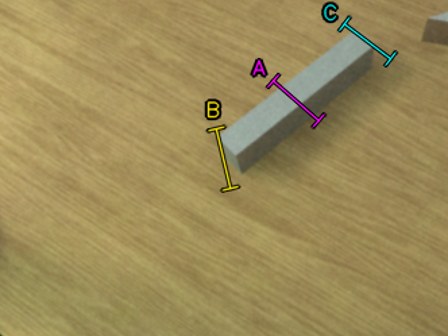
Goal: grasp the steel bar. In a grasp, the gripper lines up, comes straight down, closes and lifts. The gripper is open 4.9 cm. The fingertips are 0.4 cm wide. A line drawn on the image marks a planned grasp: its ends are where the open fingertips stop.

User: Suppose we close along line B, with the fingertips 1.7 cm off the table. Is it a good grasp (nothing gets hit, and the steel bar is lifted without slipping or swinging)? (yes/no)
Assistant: no
